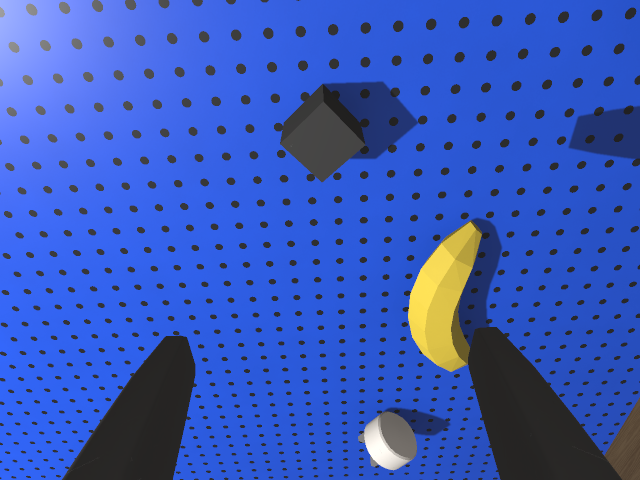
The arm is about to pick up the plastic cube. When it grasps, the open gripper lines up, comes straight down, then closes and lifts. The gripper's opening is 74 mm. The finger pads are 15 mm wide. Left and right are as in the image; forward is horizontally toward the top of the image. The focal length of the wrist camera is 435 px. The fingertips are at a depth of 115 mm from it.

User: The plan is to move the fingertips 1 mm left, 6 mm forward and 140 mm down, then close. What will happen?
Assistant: It's held firmly, and lifts cleanly.

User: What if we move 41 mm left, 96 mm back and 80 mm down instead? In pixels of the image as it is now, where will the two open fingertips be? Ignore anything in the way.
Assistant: [180, 354] and [316, 351]

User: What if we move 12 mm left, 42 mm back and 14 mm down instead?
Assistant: [186, 402] and [400, 396]

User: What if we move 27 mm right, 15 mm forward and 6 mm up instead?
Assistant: [291, 329] and [609, 320]

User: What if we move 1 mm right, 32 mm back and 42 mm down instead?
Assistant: [233, 321] and [425, 316]

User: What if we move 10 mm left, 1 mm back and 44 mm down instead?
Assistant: [192, 255] and [403, 248]

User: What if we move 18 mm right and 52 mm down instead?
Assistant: [273, 240] and [478, 233]
